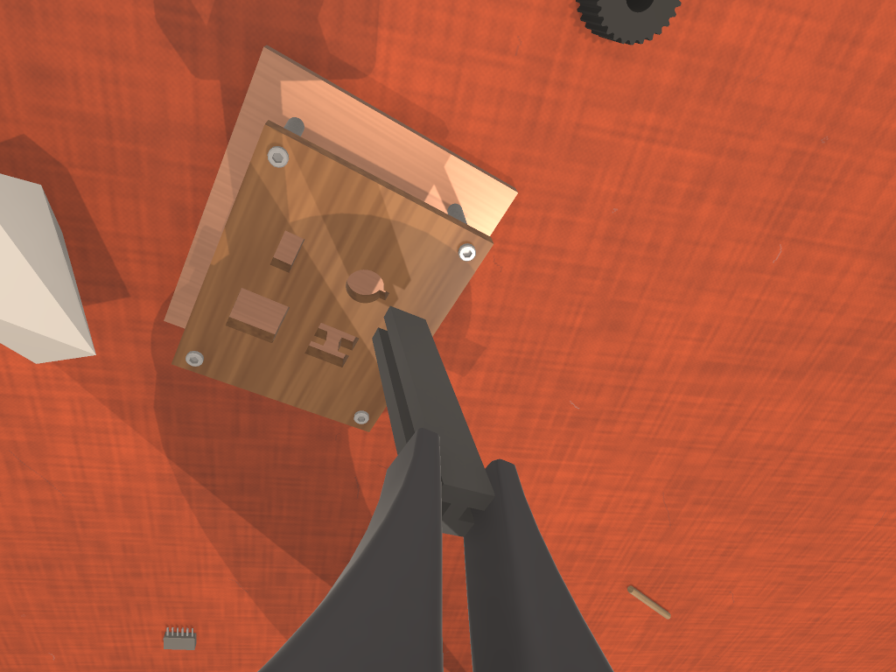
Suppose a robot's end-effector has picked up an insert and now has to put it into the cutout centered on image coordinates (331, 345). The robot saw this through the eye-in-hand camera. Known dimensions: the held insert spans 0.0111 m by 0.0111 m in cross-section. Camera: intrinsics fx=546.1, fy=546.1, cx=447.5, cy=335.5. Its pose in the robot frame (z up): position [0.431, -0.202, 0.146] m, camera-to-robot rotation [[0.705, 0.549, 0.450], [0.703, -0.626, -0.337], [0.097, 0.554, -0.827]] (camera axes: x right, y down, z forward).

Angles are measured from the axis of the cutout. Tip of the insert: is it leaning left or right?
Left.
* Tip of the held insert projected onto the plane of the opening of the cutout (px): (397, 307)
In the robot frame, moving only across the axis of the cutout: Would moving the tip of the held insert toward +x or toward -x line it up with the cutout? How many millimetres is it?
6 mm -x
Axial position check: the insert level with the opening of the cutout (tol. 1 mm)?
No
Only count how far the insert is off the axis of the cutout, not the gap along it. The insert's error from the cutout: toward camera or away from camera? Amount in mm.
Toward camera, 15 mm.
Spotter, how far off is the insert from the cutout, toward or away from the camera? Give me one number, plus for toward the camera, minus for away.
+15 mm
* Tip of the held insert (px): (398, 328)
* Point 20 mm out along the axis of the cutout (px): (326, 387)
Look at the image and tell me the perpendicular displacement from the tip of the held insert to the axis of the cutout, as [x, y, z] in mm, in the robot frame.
[-6.0, -23.2, 0.0]
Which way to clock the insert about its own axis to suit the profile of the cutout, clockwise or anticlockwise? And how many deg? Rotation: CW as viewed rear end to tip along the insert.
0 degrees
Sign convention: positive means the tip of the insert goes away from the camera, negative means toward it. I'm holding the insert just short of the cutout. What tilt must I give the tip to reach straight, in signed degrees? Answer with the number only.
-3
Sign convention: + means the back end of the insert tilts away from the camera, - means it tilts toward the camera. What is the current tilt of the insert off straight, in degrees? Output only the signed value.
-3
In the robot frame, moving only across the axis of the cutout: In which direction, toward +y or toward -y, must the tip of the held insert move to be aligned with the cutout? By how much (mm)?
23 mm -y
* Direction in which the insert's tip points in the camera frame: [-0.23, -0.52, 0.83]
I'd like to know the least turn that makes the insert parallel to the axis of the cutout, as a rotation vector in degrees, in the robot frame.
[7, -4, 0]
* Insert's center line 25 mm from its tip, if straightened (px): (401, 385)
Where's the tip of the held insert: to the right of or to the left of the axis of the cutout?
Right
